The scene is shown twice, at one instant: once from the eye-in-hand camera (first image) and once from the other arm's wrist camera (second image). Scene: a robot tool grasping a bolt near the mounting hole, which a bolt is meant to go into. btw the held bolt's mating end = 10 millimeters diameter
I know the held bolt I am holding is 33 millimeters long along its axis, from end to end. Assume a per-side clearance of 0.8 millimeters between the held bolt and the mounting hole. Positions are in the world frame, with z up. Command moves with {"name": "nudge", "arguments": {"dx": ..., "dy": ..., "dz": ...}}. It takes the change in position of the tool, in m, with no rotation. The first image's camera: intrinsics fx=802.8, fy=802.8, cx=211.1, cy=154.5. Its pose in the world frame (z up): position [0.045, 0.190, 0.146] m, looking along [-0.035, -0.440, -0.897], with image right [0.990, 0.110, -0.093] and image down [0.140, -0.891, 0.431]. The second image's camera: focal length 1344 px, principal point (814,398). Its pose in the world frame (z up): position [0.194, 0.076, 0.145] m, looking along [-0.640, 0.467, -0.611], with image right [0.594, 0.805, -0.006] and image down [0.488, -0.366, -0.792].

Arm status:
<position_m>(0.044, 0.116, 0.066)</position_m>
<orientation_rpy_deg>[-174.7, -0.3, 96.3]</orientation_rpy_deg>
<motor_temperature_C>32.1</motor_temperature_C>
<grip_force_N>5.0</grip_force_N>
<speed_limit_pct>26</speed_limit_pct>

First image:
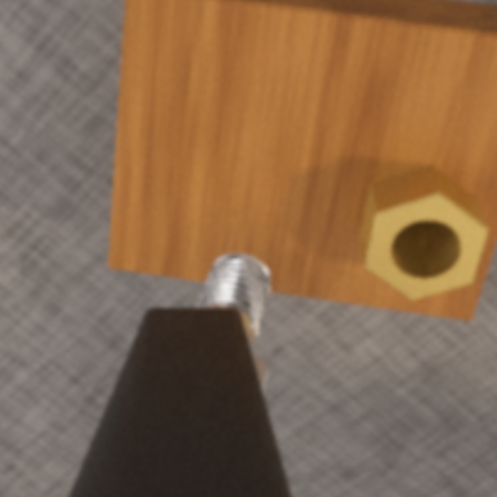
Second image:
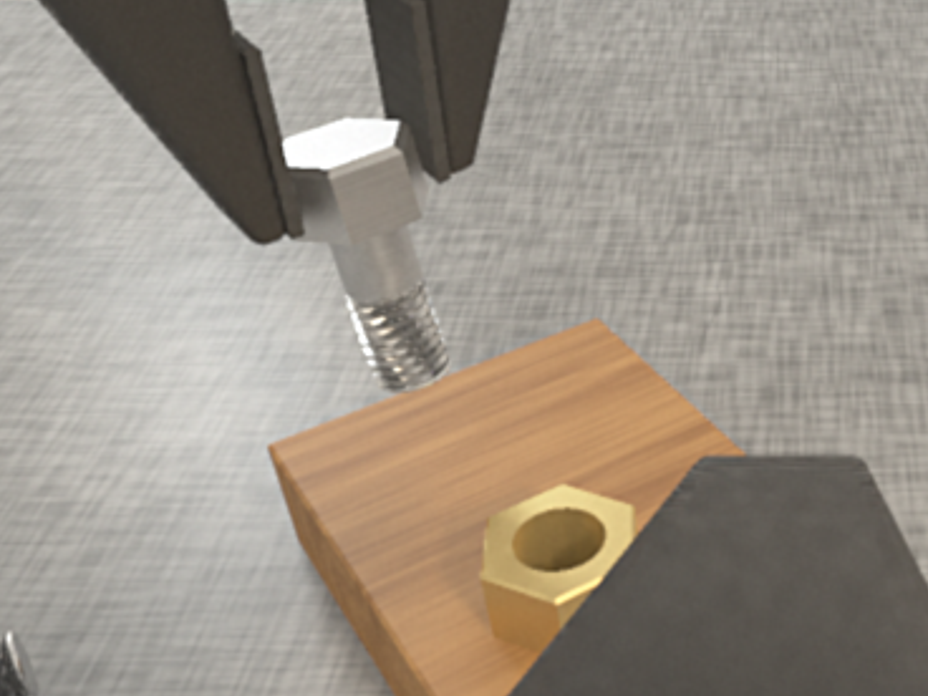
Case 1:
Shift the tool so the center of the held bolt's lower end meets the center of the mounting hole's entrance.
{"name": "nudge", "arguments": {"dx": 0.030, "dy": 0.004, "dz": -0.009}}
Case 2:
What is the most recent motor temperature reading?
32.1 C
